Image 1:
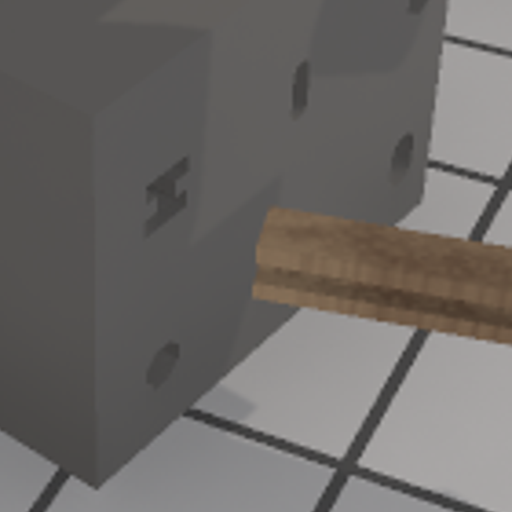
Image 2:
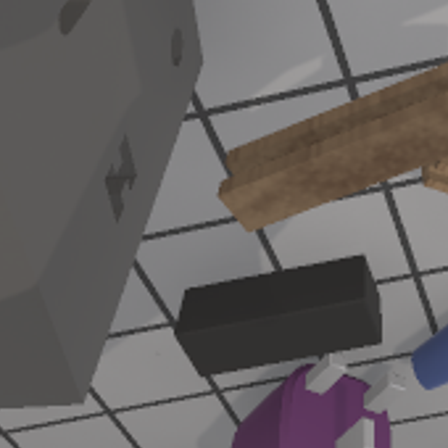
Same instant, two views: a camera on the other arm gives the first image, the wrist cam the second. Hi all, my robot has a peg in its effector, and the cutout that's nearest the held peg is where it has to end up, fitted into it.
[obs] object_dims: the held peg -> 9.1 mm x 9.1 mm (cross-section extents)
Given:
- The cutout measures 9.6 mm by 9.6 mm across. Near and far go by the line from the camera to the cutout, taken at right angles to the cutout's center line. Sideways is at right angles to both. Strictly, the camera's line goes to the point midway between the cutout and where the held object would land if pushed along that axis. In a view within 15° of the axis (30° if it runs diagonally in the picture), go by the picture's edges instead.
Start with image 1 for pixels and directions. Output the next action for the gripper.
Swing the peg's rear end 17° toward the bottom of the picture and 18° toward the viewer, pivoting on its tip. Move the peg 0.8 mm toward the top of the picture and 2.7 mm away from the viewer. Then guide it straight in.
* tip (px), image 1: (261,251)
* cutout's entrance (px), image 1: (166,196)
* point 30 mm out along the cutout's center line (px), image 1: (342,286)
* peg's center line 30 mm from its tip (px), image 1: (485,291)
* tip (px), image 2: (237,190)
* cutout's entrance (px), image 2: (121,177)
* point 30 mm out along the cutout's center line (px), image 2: (310,170)
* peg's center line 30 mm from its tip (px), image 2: (408,124)
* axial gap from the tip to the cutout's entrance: 18.3 mm
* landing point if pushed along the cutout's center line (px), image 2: (121,195)
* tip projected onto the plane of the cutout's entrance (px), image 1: (155,198)
